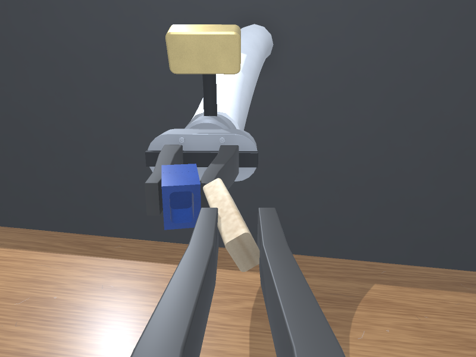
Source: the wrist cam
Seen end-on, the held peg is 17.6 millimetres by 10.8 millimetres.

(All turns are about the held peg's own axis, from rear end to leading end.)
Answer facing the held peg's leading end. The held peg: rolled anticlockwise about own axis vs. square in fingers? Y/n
No
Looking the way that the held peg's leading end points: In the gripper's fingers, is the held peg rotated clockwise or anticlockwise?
Anticlockwise
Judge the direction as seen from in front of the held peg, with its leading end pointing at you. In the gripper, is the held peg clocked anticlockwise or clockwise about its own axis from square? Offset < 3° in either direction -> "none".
Clockwise
